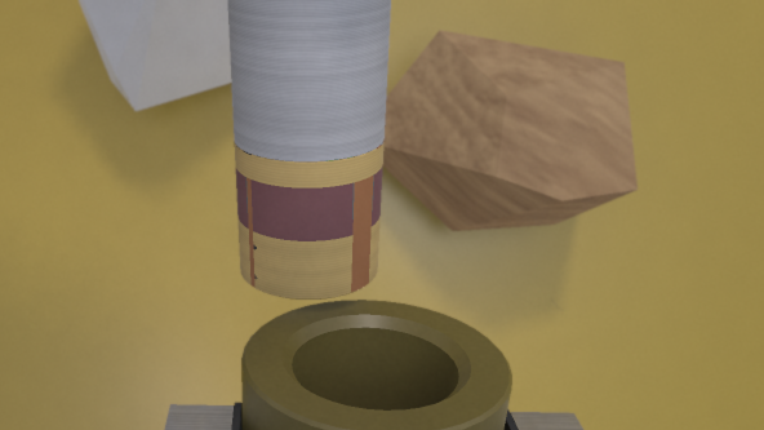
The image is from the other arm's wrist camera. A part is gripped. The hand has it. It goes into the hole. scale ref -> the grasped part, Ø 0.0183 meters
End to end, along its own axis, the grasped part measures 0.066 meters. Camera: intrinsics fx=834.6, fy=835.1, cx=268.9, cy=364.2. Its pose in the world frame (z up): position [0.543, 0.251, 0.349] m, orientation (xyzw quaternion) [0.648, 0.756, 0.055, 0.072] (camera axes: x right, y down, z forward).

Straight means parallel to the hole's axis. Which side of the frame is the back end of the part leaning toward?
Left

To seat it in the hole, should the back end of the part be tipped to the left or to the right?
right

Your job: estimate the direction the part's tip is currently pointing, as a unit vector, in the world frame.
[0.91, 0.15, -0.38]

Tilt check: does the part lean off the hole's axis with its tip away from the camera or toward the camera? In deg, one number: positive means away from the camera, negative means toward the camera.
2

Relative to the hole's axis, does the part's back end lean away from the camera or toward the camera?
Toward

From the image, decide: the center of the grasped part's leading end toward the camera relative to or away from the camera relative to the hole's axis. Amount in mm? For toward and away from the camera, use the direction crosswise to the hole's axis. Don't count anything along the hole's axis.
18.6 mm away

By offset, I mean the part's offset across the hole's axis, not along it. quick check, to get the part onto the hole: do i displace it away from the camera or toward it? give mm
toward the camera, 18.6 mm

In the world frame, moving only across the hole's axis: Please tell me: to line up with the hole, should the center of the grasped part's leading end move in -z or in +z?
+z

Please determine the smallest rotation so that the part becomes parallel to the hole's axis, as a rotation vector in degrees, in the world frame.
[-1, -2, -2]
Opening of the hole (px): (375, 357)
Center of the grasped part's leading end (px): (308, 269)
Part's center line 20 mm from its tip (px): (308, 119)
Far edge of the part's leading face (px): (312, 241)
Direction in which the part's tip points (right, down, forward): [0.02, 0.84, 0.54]
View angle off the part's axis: 64 deg
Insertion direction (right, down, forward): [-0.02, 0.86, 0.51]
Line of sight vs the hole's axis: 60 deg
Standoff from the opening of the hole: 2.2 mm
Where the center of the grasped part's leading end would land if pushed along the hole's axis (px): (308, 284)
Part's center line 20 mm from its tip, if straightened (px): (315, 118)
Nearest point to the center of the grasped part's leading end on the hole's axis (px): (377, 341)
